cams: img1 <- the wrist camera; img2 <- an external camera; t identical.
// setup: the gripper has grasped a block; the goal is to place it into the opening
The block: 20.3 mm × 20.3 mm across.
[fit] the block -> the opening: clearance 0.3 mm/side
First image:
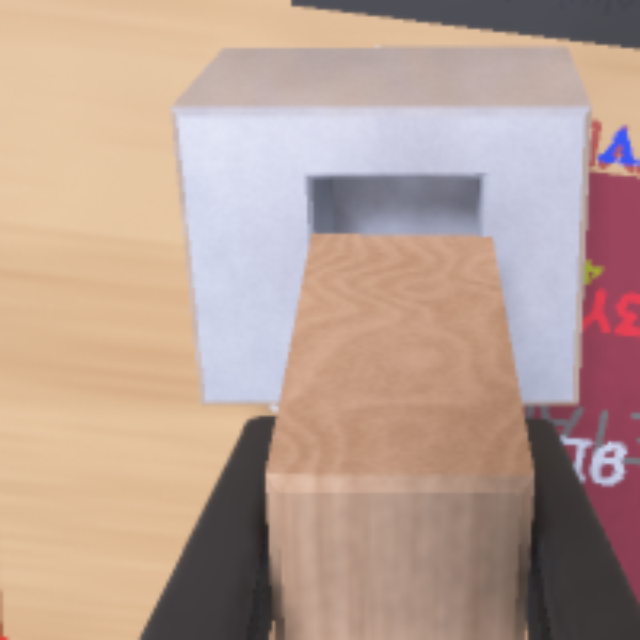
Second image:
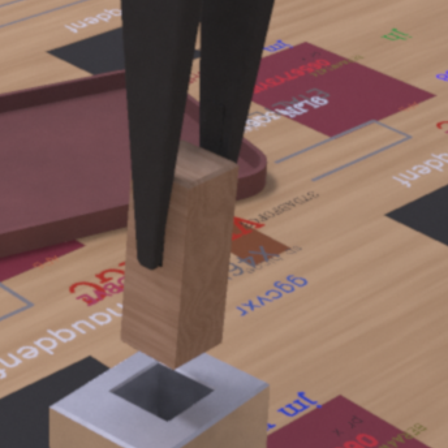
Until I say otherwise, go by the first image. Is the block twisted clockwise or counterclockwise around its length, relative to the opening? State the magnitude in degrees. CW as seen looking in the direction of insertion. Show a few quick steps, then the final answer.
Across its tip, its midline runs from (322, 315) to (480, 317)
Matched to the opening, that would run from (322, 317) to (480, 315)
So it's rolled about 2° clockwise
Final answer: 2° clockwise
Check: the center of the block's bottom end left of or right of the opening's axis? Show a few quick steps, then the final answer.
Tip at (401, 316), opening at (398, 261)
Gap along the axis ≈ 15.5 mm
Pushed straight in, it lands at (406, 272)
Its miss has a component of 9.5 px right
Scale that way ≈ 7.9 px/mm
Offset = 9.5 / 7.9 = 1.2 mm
Final answer: right
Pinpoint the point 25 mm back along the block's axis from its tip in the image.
(401, 410)
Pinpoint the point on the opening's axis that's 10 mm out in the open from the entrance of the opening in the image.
(394, 288)
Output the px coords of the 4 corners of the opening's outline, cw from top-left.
(311, 179), (481, 179), (480, 338), (319, 339)
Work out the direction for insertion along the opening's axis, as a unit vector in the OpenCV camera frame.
[0.01, -0.47, 0.88]
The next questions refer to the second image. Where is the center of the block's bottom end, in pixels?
(170, 344)
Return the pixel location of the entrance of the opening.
(163, 389)
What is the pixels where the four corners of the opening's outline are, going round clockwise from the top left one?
(111, 391), (158, 360), (214, 388), (167, 420)
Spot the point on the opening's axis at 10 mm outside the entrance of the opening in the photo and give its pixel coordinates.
(164, 360)
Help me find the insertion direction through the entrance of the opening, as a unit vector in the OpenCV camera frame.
[-0.01, 0.89, 0.45]
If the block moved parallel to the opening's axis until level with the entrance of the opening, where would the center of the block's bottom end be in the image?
(169, 390)
